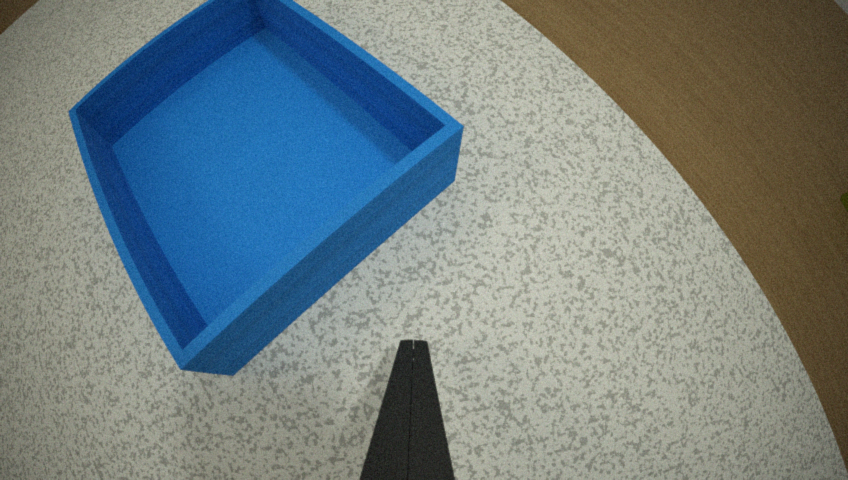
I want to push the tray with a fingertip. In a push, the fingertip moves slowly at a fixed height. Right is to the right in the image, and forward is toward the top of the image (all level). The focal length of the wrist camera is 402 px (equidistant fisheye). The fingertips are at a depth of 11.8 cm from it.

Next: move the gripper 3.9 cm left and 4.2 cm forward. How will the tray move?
It slides along with almost no turn.
